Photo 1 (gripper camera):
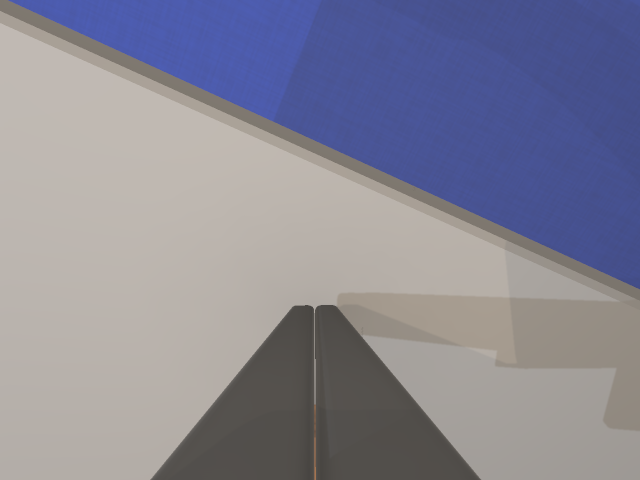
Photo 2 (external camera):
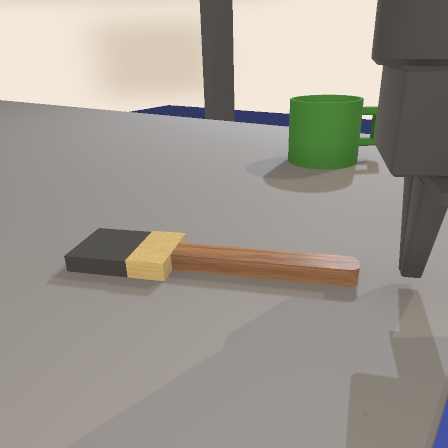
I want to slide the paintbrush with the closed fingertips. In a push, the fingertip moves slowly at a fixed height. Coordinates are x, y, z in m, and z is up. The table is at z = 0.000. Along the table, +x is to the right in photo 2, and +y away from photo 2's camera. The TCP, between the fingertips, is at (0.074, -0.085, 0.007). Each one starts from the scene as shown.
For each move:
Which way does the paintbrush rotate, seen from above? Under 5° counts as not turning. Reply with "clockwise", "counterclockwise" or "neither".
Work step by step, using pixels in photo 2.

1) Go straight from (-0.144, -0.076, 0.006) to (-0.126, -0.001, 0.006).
Center of mass: (181, 256)
Path: (61, 276) to (116, 228)
Looking along the push, its line passes 0.068 m left of the center of mass.
Pushing on the left turns it clockwise.
Answer: clockwise

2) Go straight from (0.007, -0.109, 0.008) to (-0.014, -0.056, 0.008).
Center of mass: (181, 256)
Path: (308, 297) to (261, 254)
Looking along the push, its line passes 0.049 m right of the center of mass.
Pushing on the right turns it counterclockwise.
Answer: counterclockwise

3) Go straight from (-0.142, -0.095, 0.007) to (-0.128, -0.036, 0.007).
Center of mass: (181, 256)
Path: (52, 292) to (102, 246)
Looking along the push, its line passes 0.062 m left of the center of mass.
Pushing on the left turns it clockwise.
Answer: clockwise
